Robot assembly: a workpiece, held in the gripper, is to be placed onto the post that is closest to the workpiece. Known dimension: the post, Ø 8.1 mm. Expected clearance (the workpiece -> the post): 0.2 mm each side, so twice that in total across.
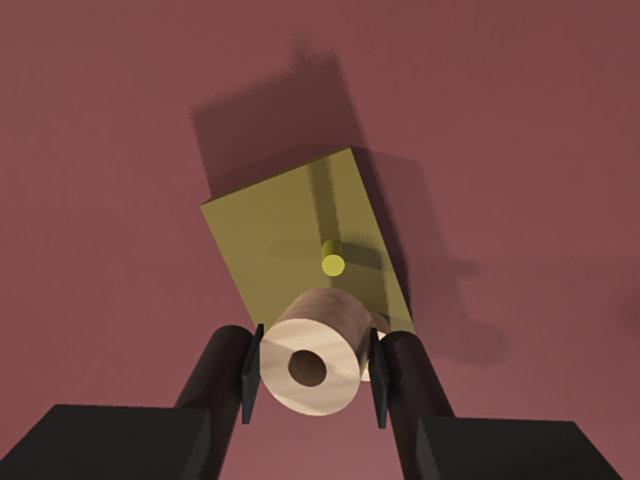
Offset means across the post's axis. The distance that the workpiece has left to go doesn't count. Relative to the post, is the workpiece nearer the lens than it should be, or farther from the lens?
Nearer

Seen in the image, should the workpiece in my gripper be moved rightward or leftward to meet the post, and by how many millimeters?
Rightward, 2 mm

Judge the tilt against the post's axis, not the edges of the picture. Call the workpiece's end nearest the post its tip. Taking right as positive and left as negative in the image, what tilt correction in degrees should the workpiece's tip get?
-16°

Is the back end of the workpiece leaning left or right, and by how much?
Left, 16°
